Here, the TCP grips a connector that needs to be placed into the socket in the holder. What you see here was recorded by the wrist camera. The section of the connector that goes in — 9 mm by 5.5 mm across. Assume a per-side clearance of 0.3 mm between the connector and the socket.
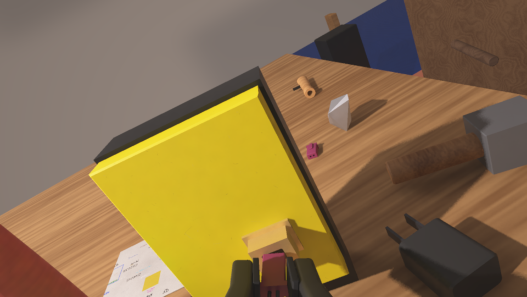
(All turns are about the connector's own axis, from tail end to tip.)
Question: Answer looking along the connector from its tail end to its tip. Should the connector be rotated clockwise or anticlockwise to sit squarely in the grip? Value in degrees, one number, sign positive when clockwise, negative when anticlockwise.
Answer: 8
